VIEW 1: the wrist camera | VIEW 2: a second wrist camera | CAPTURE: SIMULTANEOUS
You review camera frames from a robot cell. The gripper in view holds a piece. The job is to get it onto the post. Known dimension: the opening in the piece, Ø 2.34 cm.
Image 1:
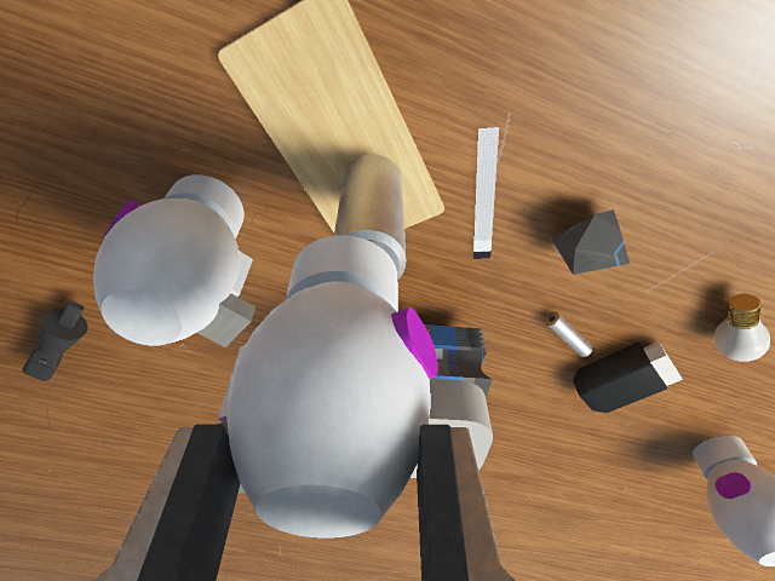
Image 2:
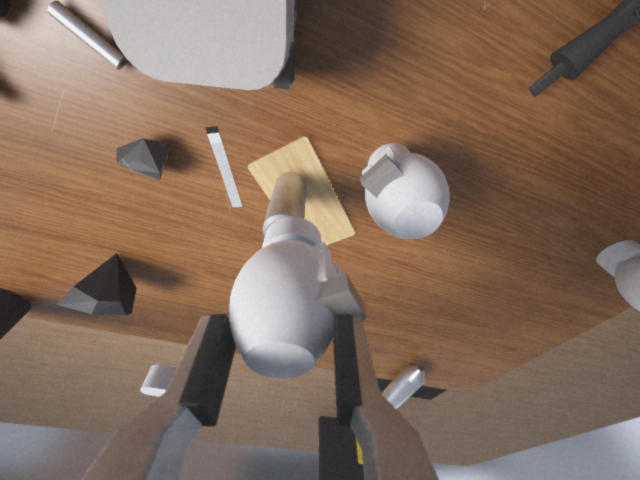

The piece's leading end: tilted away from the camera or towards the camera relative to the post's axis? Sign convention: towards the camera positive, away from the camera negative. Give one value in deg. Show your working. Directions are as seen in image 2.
If it were straight, the piece would be seen about 40° from end-on
It's seen about 37° from end-on
Its tail end leans 40 - 37 = 3° towards the camera, so its leading end points away from the camera
Answer: -3
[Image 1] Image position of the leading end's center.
[345, 277]
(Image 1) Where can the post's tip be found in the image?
[368, 266]
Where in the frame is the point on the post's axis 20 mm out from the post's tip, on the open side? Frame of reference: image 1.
[365, 310]
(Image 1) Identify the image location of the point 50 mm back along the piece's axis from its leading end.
[328, 430]
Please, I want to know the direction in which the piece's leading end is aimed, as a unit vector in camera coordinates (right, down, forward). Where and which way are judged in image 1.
[0.00, -0.67, 0.74]
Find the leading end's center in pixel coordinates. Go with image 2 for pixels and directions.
[293, 240]
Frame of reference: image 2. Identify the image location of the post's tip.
[282, 233]
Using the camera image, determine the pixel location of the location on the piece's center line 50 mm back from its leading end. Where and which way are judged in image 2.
[284, 317]
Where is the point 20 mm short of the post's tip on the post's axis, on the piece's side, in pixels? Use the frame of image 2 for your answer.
[278, 258]
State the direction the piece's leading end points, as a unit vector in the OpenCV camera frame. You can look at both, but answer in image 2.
[0.00, -0.60, 0.80]
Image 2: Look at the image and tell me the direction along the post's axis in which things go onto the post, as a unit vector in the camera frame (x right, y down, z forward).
[0.00, -0.64, 0.77]
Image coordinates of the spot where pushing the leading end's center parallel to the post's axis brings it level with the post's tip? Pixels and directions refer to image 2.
[294, 233]
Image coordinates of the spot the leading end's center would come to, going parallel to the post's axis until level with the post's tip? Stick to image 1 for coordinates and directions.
[346, 265]
